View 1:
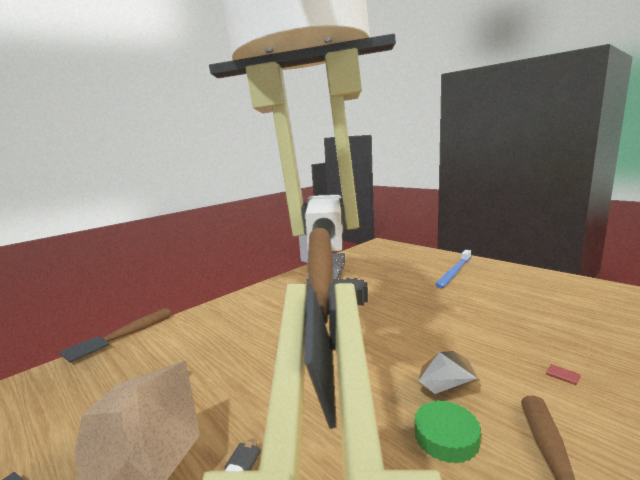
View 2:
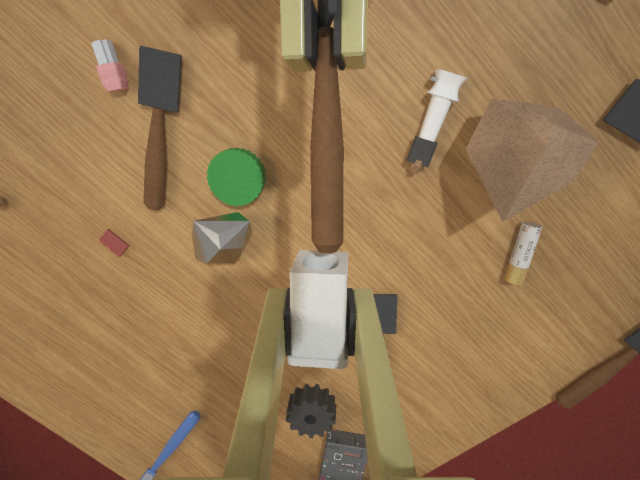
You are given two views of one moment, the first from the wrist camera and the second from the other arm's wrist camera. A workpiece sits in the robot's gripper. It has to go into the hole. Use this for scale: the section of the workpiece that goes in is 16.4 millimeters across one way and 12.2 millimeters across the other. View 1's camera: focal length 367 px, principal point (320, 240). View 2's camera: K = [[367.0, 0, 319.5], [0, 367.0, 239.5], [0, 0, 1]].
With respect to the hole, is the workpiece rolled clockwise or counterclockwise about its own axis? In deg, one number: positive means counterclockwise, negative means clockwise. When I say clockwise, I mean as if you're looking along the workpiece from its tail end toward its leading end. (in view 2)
12
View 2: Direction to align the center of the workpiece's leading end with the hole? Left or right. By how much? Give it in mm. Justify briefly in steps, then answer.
Leading end at (327, 250), hole at (321, 261)
Gap along the axis ≈ 3.9 mm
Pushed straight in, it lands at (327, 259)
Its miss has a component of 6.1 px right
Scale that way ≈ 2.49 px/mm
Offset = 6.1 / 2.49 = 2.4 mm
Answer: left, 2.4 mm
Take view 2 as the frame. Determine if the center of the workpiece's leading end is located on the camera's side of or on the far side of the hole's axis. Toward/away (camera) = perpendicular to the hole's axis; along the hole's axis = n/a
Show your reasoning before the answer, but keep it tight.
View 2: leading end at (327, 250), hole at (321, 261)
View 1: leading end at (320, 237), hole at (324, 232)
Let g be the gap along the axis, d the offset away from view 2's camera, and s the offset to the right in view 2
s ≈ 2.4 mm
In view 2 it looks 4.4 mm out along the axis: 0.93 g + 0.37 d = 4.4
In view 1 it looks 3.4 mm out along the axis: 0.31 g + 0.93 d + 0.18 s = 3.4
Solving: g = 4.0 mm, d = 1.9 mm
Answer: far side
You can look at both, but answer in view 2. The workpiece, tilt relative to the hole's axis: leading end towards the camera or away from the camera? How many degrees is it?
towards, 6 degrees
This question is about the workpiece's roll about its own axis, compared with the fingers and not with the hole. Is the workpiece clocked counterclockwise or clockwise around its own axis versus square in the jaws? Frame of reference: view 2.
counterclockwise
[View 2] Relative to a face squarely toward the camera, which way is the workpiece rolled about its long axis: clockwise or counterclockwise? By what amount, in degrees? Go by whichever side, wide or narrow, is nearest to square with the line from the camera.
counterclockwise, 8 degrees
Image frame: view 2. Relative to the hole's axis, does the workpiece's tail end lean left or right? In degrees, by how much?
left, 1 degree
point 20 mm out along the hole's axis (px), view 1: (323, 242)
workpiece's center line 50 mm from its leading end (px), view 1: (320, 280)
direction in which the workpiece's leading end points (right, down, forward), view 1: [0.00, -0.42, 0.91]
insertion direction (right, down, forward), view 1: [0.03, -0.33, 0.94]
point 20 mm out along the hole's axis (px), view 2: (321, 212)
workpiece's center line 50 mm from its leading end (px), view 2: (326, 120)
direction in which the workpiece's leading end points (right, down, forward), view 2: [0.01, 0.98, 0.21]
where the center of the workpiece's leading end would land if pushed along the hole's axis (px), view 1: (320, 235)
